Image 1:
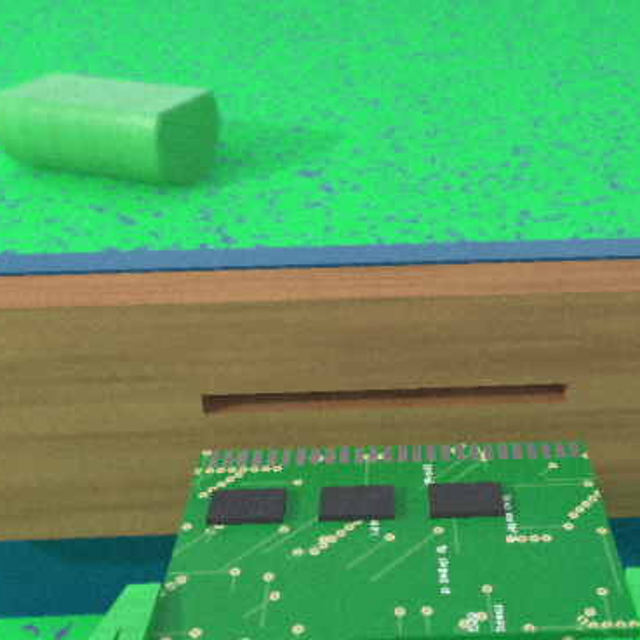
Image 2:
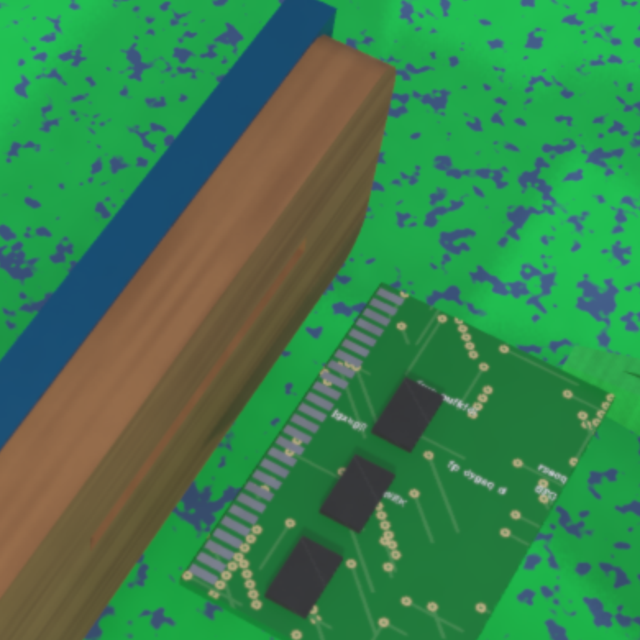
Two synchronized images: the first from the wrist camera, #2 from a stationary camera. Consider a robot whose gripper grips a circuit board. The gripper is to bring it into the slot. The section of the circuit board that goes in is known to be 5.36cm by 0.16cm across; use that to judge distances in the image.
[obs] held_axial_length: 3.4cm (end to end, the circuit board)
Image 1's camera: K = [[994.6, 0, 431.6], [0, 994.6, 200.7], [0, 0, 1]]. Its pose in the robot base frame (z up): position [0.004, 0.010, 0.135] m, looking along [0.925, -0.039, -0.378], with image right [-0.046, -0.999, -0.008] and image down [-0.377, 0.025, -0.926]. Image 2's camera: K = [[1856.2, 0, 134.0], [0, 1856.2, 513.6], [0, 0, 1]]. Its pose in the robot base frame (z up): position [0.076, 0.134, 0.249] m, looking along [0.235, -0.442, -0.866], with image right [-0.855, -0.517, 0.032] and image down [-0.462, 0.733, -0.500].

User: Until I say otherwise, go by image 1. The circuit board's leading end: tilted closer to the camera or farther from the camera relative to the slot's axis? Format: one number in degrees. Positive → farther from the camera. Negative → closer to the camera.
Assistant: 0
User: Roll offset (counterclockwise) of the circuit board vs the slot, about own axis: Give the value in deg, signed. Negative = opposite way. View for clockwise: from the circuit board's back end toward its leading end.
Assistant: -1
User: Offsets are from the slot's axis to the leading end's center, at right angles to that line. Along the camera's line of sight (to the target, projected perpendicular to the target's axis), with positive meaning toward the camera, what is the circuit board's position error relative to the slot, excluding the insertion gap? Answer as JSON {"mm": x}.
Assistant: {"mm": -0.8}
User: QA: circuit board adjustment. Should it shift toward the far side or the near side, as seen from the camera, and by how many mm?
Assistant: Near side, 0.8 mm
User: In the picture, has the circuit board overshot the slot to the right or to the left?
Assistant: It has overshot to the right.
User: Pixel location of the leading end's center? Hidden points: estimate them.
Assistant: (393, 449)
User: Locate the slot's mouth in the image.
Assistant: (386, 398)
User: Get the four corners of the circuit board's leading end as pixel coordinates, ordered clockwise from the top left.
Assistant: (206, 449), (577, 439), (577, 449), (207, 459)
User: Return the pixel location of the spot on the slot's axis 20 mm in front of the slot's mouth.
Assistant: (387, 483)
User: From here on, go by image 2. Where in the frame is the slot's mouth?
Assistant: (203, 386)
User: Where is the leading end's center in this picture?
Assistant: (284, 425)
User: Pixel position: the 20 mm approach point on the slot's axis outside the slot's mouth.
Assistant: (339, 457)
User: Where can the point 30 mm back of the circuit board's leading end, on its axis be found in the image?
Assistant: (495, 534)
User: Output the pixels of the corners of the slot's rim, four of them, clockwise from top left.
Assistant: (307, 235), (304, 251), (89, 552), (90, 538)
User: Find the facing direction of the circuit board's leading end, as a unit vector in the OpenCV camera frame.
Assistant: [-0.86, -0.46, 0.23]
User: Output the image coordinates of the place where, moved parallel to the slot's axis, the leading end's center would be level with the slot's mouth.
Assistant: (206, 385)
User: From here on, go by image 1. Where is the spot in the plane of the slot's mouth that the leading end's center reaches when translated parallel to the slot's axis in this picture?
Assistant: (392, 403)
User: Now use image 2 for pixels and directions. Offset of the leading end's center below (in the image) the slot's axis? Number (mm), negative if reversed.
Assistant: -0.4
